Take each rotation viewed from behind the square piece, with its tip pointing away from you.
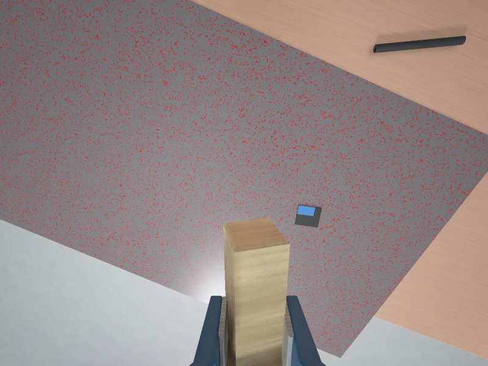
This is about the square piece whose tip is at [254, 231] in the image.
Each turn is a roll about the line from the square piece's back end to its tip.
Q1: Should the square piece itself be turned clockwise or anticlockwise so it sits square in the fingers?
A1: Anticlockwise

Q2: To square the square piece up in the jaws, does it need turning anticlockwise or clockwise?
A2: Anticlockwise
